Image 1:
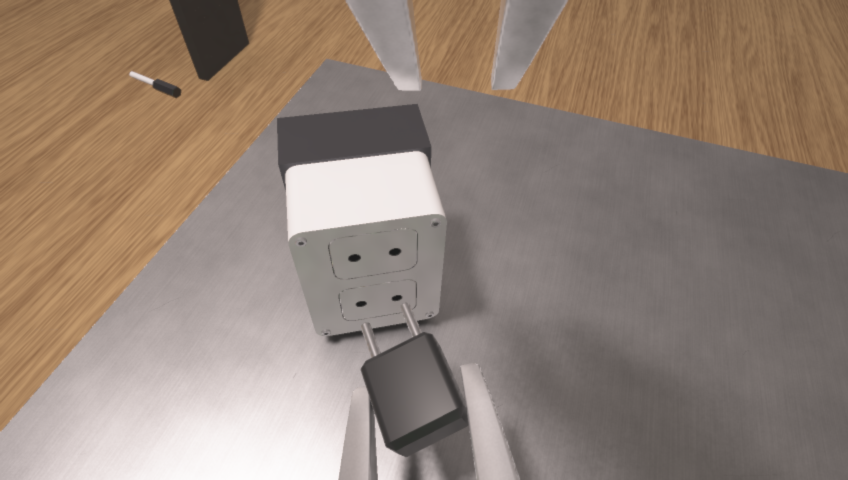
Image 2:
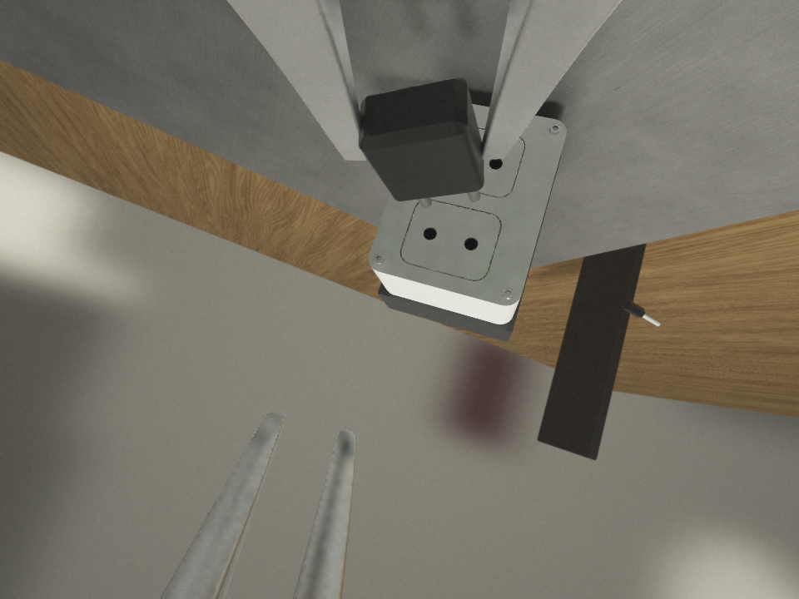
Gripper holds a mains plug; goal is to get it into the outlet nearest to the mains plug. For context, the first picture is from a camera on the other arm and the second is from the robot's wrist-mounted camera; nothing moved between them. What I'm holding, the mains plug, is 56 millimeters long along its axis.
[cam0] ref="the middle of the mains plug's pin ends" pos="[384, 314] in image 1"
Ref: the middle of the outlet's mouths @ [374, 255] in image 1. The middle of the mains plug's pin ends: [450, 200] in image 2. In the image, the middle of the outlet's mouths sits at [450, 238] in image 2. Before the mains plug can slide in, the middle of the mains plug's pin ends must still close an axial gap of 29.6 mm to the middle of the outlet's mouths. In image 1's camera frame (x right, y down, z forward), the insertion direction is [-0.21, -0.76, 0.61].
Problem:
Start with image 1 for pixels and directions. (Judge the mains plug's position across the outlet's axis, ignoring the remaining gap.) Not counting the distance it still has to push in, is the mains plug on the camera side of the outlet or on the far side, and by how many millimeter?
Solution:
On the far side, 4 mm.

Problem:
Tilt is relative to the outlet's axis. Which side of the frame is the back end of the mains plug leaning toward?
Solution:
Right

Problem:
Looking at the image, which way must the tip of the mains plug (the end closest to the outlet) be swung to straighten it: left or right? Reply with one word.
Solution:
right

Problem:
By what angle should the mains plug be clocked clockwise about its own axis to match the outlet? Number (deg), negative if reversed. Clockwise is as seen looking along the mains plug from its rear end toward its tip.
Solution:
17

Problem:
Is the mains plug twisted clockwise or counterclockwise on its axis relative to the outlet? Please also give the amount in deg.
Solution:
17° counterclockwise

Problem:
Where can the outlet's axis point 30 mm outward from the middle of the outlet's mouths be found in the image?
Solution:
[384, 310]

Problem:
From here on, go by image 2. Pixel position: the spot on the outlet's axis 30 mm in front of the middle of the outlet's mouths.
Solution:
[446, 210]

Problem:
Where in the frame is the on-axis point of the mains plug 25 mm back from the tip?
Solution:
[434, 166]

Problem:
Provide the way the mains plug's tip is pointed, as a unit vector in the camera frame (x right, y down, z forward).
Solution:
[0.31, 0.27, 0.91]

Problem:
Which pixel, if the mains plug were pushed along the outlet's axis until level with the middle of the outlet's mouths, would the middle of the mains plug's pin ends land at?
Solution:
[453, 230]

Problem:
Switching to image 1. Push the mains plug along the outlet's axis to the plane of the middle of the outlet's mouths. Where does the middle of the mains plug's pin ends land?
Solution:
[375, 260]

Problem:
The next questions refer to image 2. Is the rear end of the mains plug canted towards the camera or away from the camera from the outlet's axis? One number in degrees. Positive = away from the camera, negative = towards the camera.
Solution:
3

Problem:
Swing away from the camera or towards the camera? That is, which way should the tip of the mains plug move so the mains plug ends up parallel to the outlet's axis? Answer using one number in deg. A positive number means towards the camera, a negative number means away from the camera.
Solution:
-3
